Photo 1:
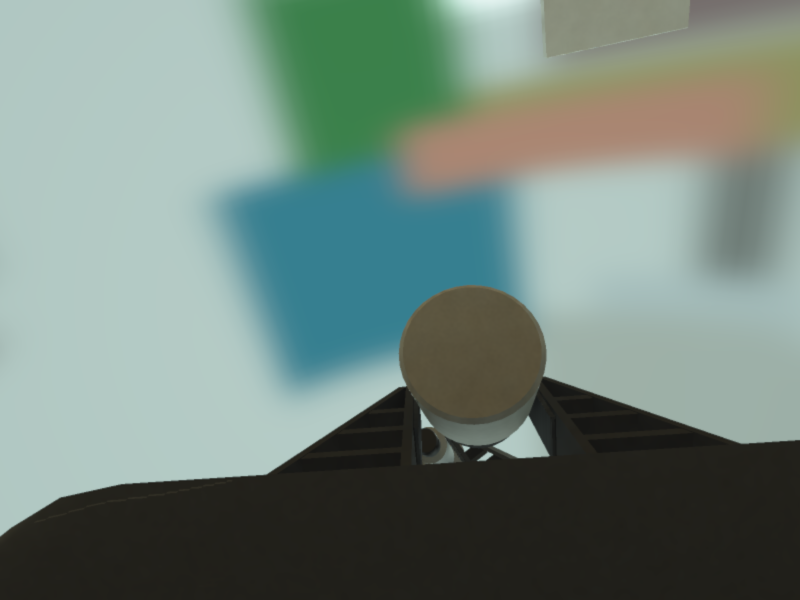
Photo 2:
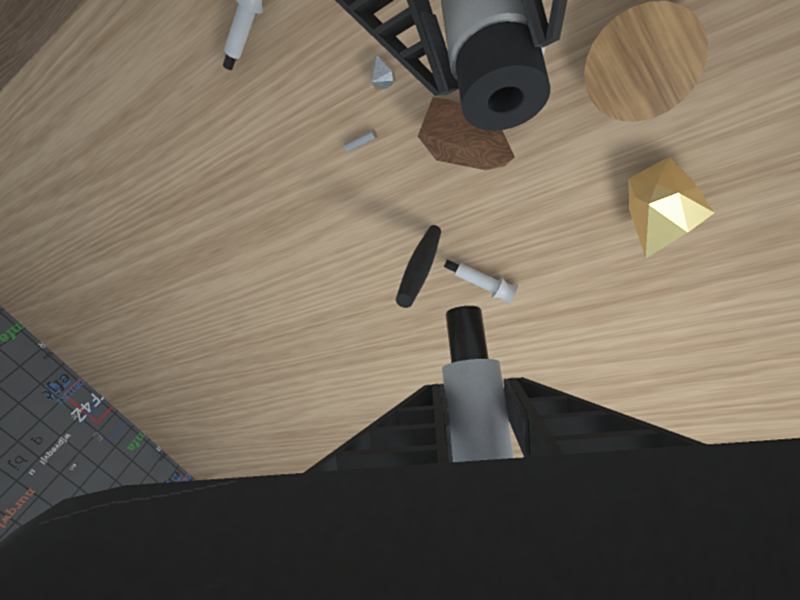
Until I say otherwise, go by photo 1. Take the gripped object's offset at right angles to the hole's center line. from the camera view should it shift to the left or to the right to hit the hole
to the right
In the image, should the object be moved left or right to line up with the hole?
Right
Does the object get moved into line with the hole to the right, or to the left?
right
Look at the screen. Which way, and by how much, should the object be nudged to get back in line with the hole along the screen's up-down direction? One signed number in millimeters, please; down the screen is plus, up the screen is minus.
-1.4 mm
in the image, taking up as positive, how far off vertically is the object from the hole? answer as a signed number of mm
-1.4 mm
